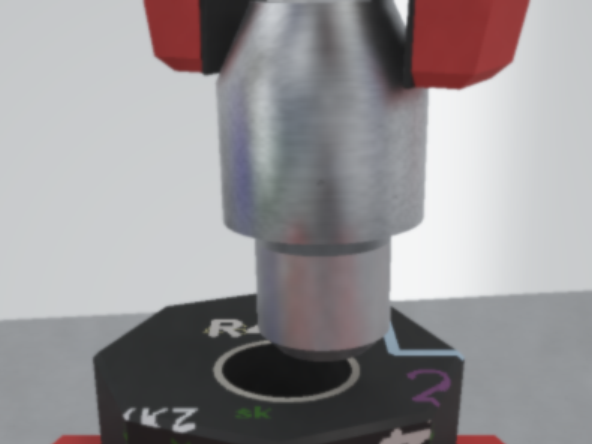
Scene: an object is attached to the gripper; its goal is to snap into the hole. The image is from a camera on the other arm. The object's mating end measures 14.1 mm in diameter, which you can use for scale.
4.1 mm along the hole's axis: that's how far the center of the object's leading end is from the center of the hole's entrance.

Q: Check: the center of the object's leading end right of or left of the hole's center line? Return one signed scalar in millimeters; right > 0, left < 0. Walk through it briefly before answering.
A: Tip at (323, 343), hole at (286, 368)
Gap along the axis ≈ 4.1 mm
Pushed straight in, it lands at (323, 377)
Its miss has a component of 36.2 px right
Scale that way ≈ 8.96 px/mm
Offset = 36.2 / 8.96 = 4.0 mm
Answer: 4.0
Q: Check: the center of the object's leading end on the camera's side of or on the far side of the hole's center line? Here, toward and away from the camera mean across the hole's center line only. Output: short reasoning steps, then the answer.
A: Tip at (323, 343), hole at (286, 368)
Gap along the axis ≈ 4.1 mm
Pushed straight in, it lands at (323, 377)
Its miss has a component of 8.2 px towards the camera
Scale that way ≈ 3.85 px/mm
Offset = 8.2 / 3.85 = 2.1 mm
Answer: camera's side
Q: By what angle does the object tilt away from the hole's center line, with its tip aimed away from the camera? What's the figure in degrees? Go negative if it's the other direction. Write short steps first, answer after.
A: If it were straight, the object would be seen about 67° from end-on
It's seen about 67° from end-on
Its tail end leans 67 - 67 = 0°
Answer: 0
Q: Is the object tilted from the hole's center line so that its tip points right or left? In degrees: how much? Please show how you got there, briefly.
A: Tip at (323, 343)
30 mm back along its center line: (321, 50)
If it were straight, that would be at (330, 50)
The difference has a component of 8.9 px left
At about 10.6 px/mm, that's 8.9 / 10.6 = 0.8 mm
Its tail end leans asin(0.8 / 30) = 2° that way, so its tip points right
Answer: 2° right
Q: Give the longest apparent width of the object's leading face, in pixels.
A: 91
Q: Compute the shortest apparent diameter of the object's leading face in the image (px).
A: 35
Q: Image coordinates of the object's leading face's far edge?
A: (323, 326)
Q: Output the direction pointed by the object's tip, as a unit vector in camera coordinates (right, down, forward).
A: [0.03, 0.92, 0.40]
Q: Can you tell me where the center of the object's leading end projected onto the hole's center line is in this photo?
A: (287, 335)
